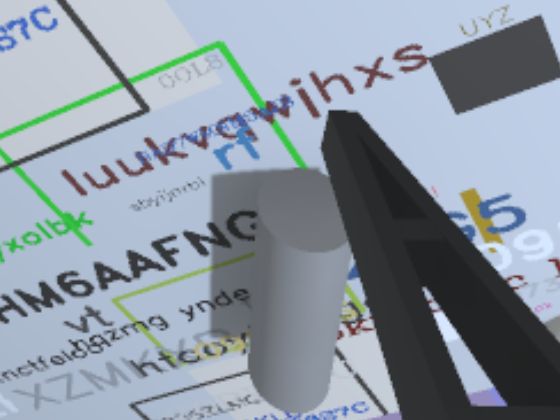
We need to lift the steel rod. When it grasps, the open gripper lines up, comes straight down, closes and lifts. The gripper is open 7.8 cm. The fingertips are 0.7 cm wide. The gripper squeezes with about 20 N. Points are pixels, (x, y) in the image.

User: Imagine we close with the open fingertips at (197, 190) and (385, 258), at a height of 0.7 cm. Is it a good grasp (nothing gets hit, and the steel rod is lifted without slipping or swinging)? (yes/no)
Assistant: no
